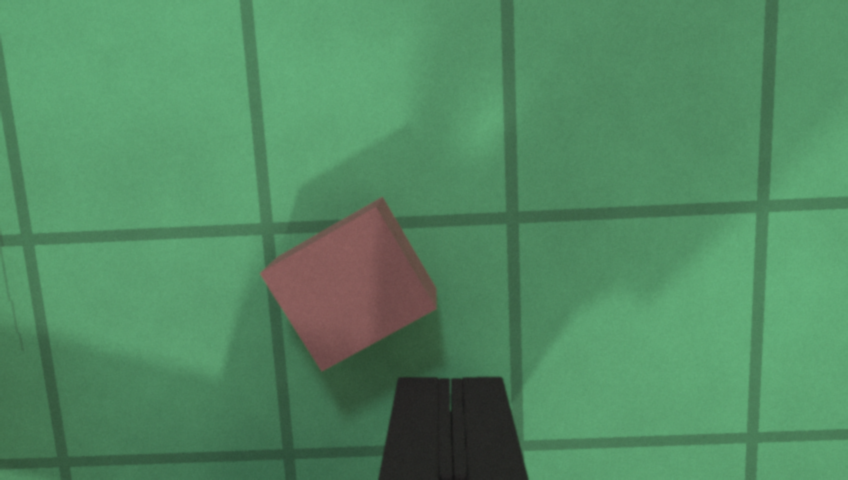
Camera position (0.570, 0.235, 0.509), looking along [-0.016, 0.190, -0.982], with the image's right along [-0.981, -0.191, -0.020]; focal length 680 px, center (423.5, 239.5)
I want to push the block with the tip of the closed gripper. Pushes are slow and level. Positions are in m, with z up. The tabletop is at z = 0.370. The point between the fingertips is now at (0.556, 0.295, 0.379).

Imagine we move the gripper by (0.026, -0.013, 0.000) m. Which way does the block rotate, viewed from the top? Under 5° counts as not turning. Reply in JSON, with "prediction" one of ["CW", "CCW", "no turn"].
{"prediction": "CW"}

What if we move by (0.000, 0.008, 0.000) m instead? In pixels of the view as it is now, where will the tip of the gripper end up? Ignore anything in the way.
(443, 447)

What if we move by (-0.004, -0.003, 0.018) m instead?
(477, 449)

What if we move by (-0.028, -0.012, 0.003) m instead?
(602, 393)
